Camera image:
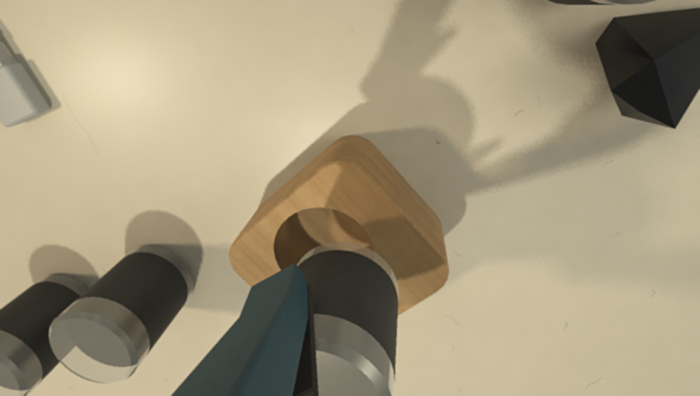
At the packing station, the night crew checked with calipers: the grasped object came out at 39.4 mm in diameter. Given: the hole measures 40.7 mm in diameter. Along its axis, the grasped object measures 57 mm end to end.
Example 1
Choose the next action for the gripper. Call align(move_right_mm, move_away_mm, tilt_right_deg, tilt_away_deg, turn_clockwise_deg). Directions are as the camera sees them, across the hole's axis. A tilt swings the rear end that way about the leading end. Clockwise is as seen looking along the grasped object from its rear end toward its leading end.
align(-11.6, -1.6, 2, 4, 0)
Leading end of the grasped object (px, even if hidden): x=344, y=288
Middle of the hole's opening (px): x=323, y=253
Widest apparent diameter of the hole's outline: 101 px
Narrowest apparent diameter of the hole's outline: 85 px
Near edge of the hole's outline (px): x=334, y=209
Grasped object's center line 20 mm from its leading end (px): x=336, y=320
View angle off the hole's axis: 33°
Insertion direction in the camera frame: [0.12, -0.41, 0.91]
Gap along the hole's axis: 16.1 mm
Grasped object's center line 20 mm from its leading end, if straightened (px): x=336, y=324
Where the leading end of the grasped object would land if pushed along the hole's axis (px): x=350, y=264
